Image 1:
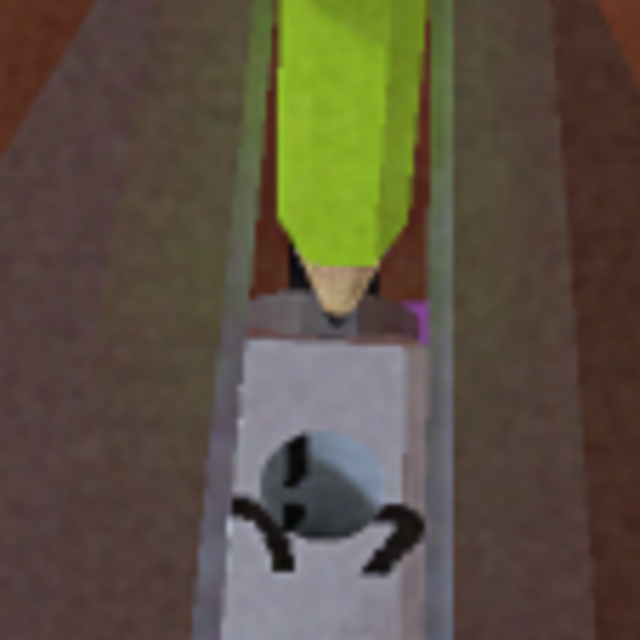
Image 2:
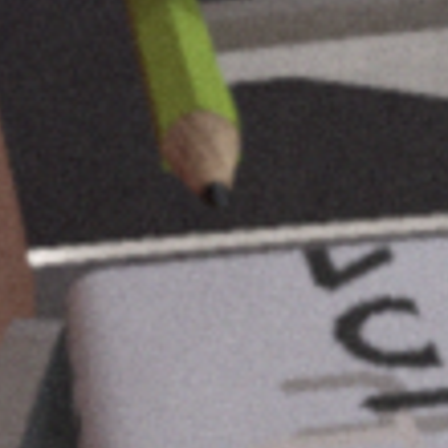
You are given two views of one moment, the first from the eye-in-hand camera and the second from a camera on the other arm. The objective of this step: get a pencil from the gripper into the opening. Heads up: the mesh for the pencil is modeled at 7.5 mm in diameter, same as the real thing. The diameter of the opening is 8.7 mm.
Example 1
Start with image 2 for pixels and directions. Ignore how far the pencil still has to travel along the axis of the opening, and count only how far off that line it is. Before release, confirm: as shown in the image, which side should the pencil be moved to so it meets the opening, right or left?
Right

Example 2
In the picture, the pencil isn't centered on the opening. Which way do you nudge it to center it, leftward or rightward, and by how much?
Rightward, 1.3 mm
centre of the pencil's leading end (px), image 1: (337, 324)
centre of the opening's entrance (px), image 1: (323, 485)
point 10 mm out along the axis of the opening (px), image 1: (326, 414)
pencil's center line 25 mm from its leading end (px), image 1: (350, 71)
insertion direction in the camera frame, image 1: [-0.03, 0.69, 0.72]
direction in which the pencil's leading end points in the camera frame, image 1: [-0.03, 0.69, 0.72]
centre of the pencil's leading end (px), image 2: (219, 210)
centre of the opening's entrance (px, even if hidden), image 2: (277, 340)
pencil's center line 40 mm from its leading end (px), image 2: (164, 19)
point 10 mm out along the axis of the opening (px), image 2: (253, 265)
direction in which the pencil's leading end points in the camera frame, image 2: [0.23, 0.61, -0.76]
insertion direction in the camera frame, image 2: [0.23, 0.61, -0.76]
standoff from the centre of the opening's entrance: 19.4 mm
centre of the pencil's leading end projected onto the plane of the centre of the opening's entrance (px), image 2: (260, 347)
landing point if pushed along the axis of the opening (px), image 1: (330, 471)
